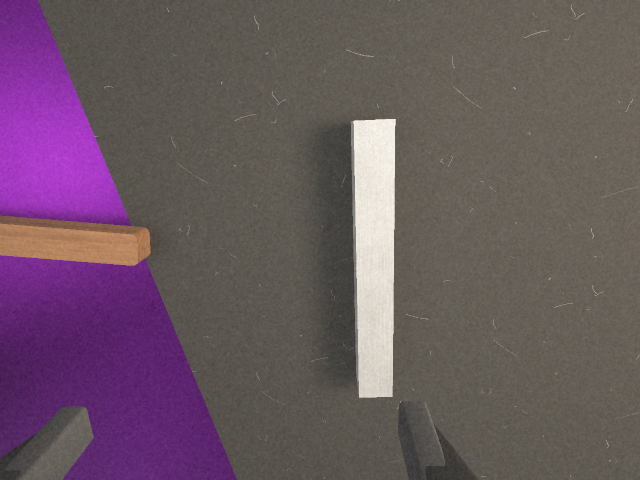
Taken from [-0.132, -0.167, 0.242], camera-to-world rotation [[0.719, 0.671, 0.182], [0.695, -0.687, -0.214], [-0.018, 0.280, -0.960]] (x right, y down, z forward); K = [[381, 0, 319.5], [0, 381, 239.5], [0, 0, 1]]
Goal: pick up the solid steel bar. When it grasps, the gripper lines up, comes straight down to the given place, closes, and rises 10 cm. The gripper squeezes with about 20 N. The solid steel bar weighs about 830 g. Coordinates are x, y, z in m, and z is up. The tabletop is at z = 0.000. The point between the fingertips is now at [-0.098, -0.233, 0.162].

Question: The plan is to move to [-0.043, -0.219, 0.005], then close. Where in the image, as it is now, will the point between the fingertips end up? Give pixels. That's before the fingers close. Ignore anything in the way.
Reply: [368, 283]

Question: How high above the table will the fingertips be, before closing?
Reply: 0.005 m

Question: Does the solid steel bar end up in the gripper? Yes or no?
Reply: Yes

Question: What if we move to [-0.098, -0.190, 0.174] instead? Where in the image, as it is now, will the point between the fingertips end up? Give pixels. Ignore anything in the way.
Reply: [368, 336]

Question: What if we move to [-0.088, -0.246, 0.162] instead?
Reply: [241, 470]

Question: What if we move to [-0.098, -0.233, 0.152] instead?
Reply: [250, 395]

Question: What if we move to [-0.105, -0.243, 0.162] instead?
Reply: [196, 427]
